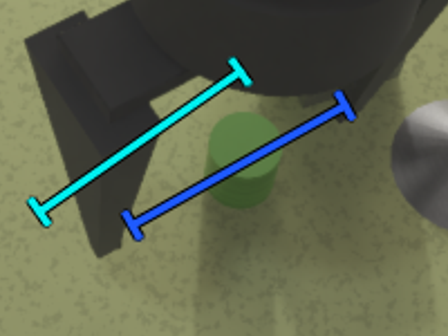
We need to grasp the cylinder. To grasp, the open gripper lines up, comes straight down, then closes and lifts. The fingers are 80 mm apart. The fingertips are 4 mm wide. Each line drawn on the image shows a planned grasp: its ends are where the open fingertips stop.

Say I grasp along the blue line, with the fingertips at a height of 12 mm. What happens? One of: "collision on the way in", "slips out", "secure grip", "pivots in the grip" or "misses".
secure grip
